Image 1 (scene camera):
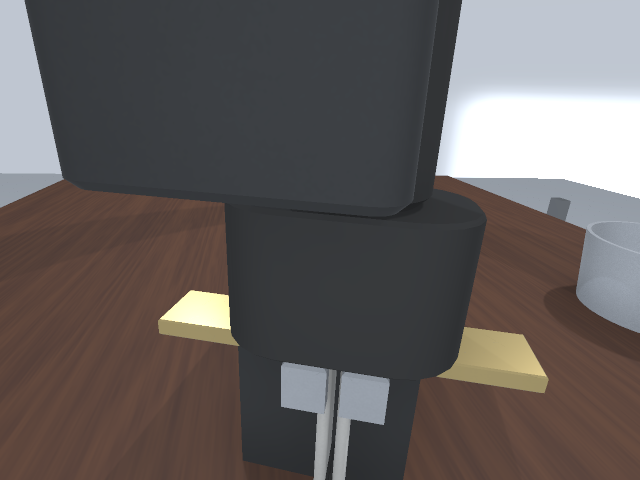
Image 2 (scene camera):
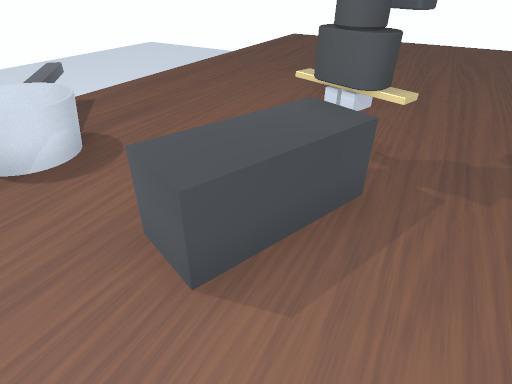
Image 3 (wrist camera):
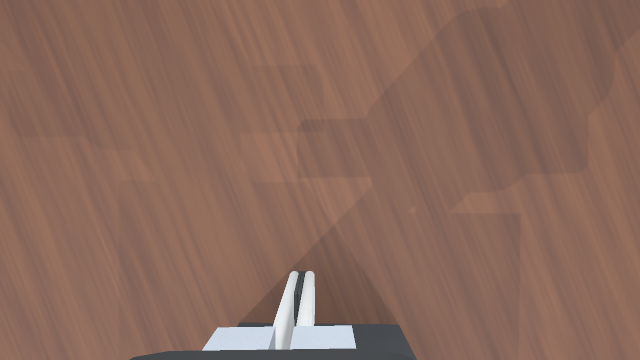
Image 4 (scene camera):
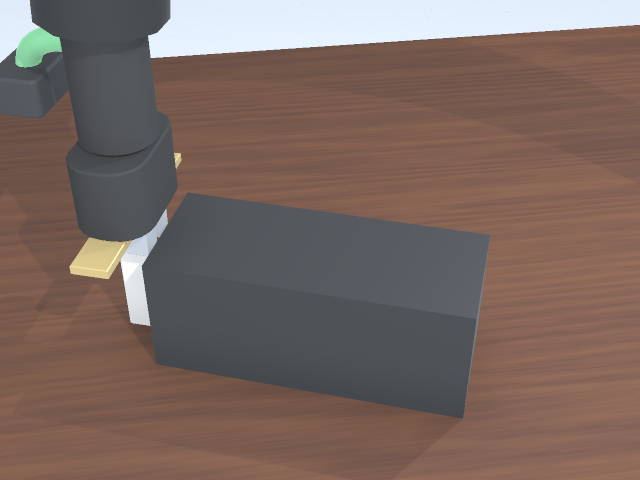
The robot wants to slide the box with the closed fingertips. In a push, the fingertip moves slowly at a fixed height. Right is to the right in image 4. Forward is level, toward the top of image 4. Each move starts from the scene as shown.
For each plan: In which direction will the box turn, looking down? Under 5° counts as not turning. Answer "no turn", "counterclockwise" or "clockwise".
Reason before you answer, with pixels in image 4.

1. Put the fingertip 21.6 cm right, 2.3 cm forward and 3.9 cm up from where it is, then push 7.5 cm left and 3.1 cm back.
Center of mass: (319, 300)
Path: (481, 249) to (366, 280)
Looking along the push, its line passes 0.1 cm left of the center of mass.
The fingertip meets that side 54° from head-on, so it slides along it, and the force ends up left of the center of mass.
That turns it clockwise.
Answer: clockwise

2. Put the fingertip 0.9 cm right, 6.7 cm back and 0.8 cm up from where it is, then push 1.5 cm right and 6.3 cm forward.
Center of mass: (319, 300)
Path: (143, 385) to (182, 313)
Looking along the push, its line passes 8.9 cm left of the center of mass.
Pushing on the left turns it clockwise.
Answer: clockwise

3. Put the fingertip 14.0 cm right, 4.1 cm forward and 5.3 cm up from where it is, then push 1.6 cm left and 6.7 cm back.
Center of mass: (319, 300)
Path: (362, 215) to (339, 281)
Looking along the push, its line passes 1.3 cm left of the center of mass.
Pushing on the left turns it clockwise.
Answer: clockwise
